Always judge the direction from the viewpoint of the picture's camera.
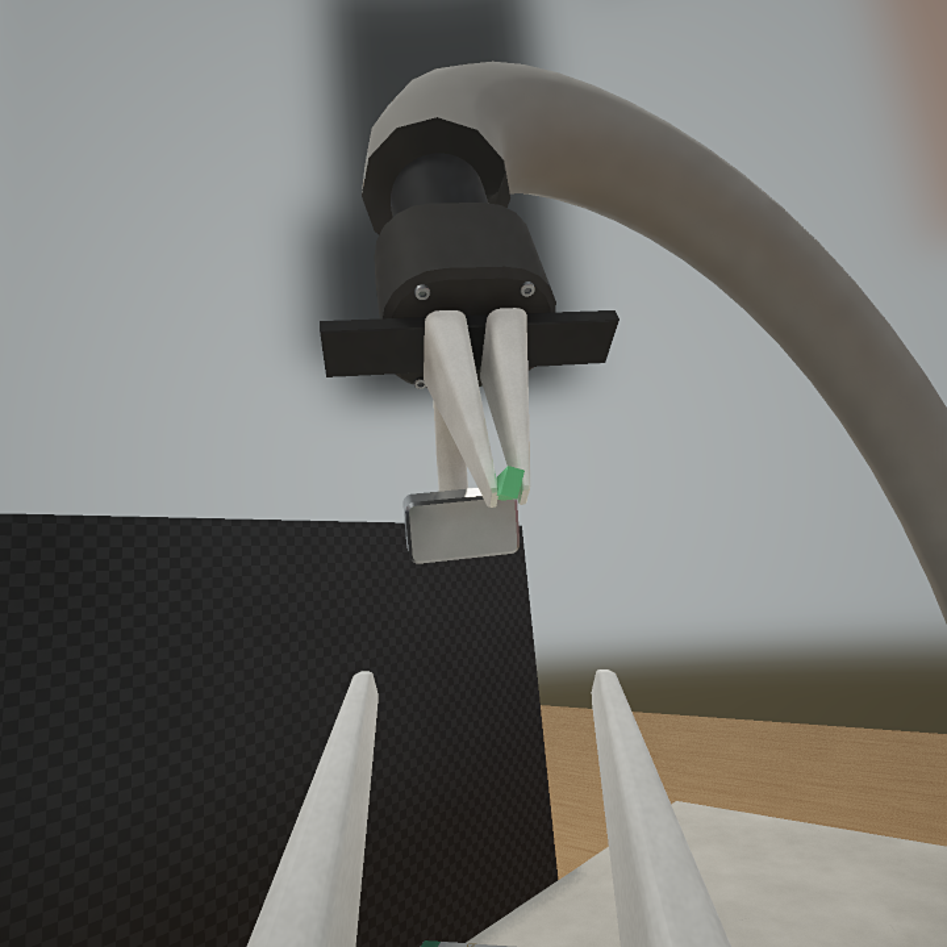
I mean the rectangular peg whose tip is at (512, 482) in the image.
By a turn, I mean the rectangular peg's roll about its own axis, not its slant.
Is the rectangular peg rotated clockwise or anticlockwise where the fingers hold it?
clockwise
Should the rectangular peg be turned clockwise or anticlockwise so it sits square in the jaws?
anticlockwise
